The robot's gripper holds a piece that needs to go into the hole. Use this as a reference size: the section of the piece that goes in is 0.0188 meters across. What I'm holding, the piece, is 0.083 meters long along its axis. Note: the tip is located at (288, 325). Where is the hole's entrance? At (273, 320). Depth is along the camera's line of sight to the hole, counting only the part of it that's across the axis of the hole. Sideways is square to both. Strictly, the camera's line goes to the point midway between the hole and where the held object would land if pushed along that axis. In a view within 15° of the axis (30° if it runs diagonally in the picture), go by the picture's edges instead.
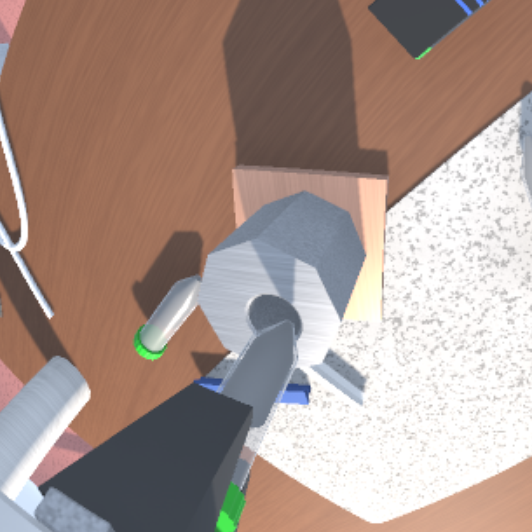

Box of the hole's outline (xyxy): [247, 296, 299, 343]
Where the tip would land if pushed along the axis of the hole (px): (292, 317)
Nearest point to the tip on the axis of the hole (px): (268, 328)
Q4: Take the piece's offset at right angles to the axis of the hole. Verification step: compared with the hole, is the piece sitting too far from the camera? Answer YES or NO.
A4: NO
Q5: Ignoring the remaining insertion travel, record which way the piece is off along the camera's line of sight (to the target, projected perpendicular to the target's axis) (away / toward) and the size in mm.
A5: Toward, 7 mm
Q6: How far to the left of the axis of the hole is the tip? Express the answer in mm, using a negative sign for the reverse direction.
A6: -6
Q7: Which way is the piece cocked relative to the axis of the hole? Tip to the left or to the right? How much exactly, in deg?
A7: 1° right
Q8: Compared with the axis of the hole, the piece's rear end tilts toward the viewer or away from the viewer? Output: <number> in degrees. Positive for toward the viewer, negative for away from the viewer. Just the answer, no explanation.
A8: -1
